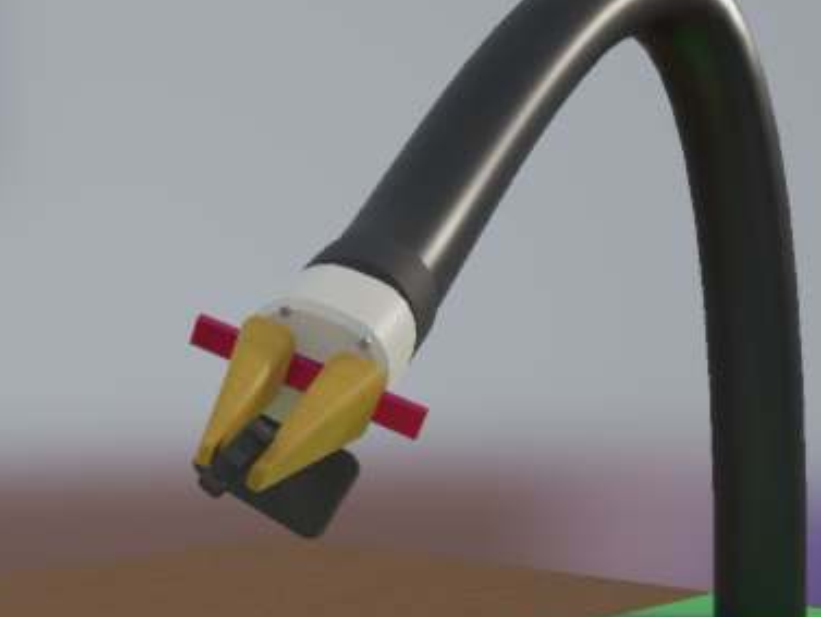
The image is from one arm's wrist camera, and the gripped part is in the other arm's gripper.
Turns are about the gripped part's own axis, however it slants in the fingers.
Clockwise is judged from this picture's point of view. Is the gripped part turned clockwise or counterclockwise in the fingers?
clockwise
